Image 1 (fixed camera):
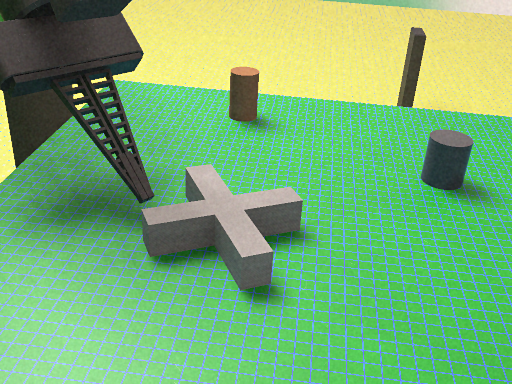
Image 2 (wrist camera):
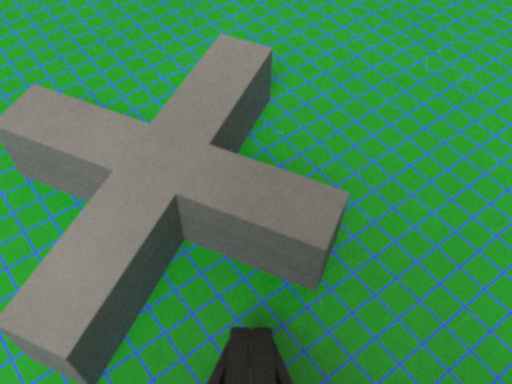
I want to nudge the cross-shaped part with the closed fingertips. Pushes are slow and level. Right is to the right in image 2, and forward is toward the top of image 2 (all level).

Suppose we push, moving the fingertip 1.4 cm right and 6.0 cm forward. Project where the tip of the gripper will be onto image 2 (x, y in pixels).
(292, 168)

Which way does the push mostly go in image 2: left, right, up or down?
up

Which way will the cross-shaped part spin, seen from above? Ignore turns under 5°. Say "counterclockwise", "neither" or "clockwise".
counterclockwise

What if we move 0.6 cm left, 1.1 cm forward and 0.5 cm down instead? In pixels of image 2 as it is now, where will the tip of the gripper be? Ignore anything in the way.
(232, 308)
